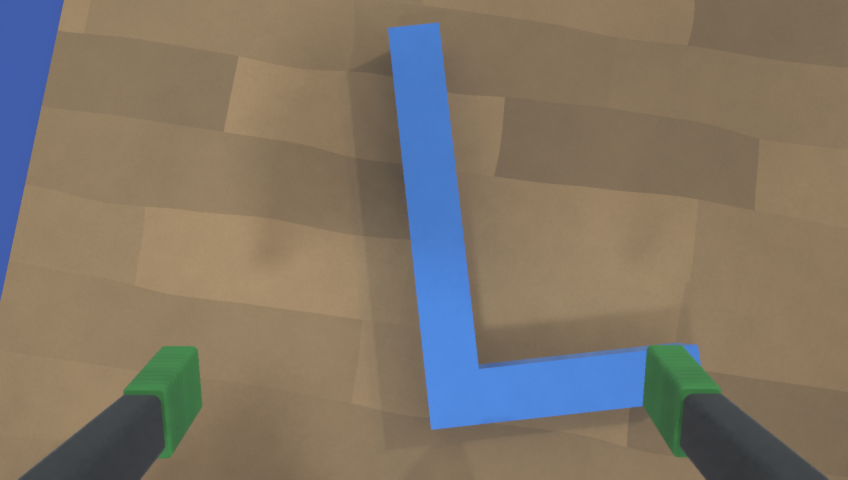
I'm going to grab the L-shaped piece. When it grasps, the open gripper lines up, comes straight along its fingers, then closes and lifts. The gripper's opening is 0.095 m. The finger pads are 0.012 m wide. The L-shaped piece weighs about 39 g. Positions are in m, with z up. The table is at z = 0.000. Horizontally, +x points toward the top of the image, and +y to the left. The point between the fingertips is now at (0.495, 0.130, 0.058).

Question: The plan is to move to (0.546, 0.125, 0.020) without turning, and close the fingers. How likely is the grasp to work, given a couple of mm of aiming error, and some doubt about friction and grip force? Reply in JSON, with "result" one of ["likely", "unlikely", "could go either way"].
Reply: {"result": "could go either way"}

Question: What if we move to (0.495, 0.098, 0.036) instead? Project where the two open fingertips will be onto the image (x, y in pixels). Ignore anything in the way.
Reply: (359, 370) and (747, 369)

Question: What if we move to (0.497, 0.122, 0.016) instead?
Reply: (276, 357) and (625, 356)

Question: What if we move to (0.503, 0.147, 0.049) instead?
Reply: (138, 340) and (555, 339)

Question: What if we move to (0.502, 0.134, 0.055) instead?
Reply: (187, 342) and (619, 341)
